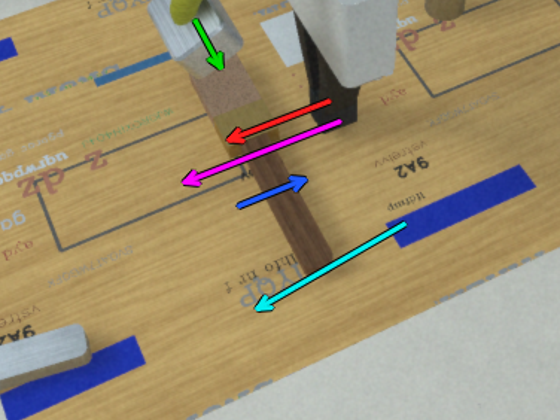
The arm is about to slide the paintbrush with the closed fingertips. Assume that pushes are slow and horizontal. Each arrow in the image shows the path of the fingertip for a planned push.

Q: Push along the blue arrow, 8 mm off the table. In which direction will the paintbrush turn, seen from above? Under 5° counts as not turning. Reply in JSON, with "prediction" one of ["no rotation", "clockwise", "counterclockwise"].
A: {"prediction": "counterclockwise"}
